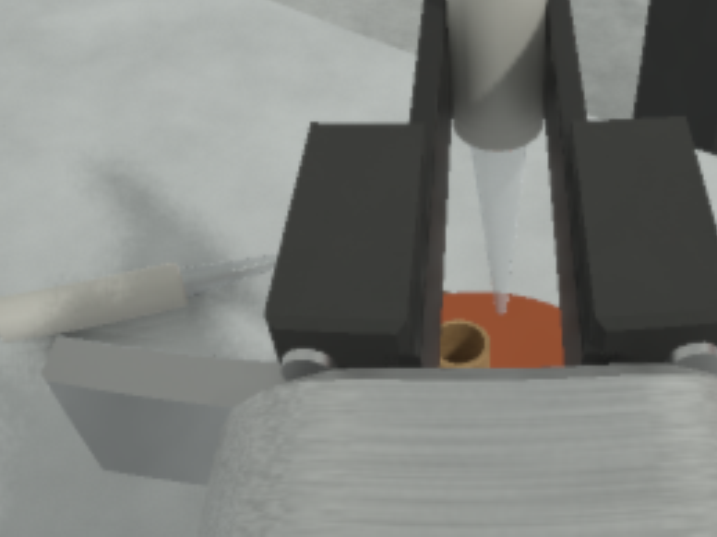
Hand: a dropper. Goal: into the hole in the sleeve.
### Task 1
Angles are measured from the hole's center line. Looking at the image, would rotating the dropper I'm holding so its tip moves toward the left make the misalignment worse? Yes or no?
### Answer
No
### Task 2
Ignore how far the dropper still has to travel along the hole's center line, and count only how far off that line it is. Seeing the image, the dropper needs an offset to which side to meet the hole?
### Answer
The left
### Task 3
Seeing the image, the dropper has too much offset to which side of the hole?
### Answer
The right
